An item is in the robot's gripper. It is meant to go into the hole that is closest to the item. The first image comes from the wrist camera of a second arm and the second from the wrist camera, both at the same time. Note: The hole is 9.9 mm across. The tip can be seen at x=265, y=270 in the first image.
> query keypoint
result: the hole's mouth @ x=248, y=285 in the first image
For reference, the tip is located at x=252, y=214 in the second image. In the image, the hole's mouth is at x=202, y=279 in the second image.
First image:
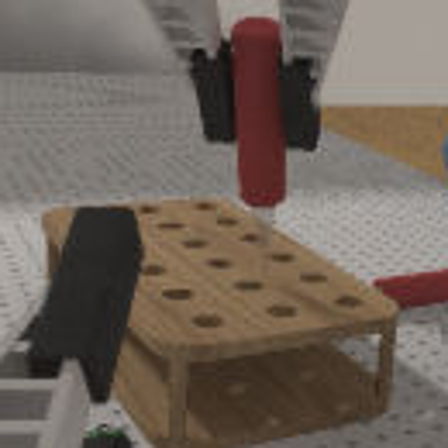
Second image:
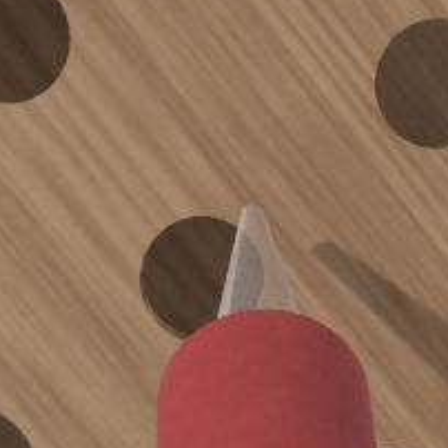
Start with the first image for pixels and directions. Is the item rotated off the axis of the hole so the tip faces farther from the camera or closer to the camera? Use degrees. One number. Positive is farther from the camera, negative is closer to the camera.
21
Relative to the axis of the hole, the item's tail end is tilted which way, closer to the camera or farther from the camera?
closer
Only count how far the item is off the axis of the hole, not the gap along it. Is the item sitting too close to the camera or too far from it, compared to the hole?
Too far
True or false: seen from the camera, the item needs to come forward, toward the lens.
True
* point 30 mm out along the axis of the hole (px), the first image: x=252, y=195
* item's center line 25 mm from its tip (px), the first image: x=263, y=208
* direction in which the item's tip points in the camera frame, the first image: [-0.04, 0.77, 0.64]
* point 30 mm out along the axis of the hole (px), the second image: x=195, y=313
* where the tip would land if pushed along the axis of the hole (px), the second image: x=251, y=211
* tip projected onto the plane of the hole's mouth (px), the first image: x=264, y=282
